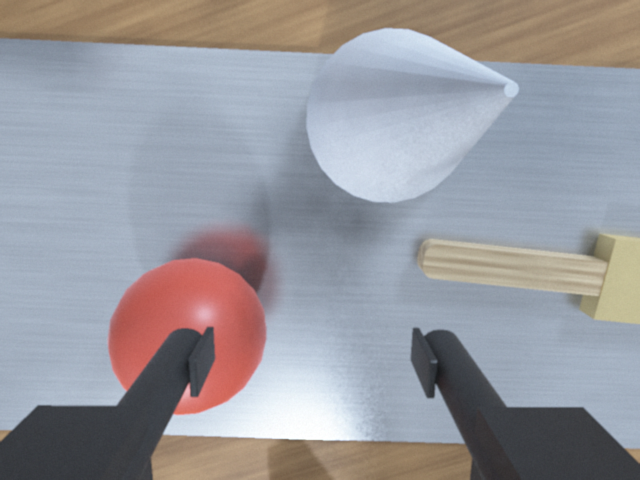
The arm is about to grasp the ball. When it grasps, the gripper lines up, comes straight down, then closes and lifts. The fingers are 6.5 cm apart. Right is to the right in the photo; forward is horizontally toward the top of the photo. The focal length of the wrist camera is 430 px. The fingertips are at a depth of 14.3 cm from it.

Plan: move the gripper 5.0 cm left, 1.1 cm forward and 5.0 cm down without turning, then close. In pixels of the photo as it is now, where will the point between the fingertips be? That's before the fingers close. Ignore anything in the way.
[199, 268]

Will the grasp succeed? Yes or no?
No

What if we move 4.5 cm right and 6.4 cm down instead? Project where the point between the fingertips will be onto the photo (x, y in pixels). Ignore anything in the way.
[408, 280]

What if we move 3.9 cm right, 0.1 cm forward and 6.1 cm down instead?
[396, 281]

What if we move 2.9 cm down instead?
[313, 310]

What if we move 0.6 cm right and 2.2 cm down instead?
[328, 316]
